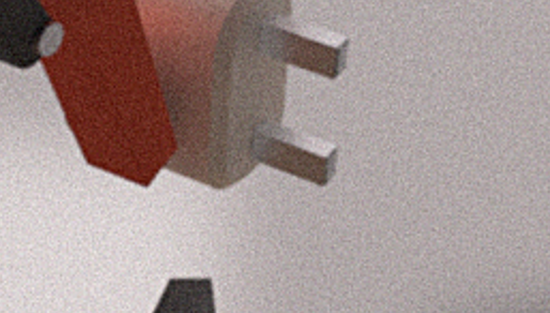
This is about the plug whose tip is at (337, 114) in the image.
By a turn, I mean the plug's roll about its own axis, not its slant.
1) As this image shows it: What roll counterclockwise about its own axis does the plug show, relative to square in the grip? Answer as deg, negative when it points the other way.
-20
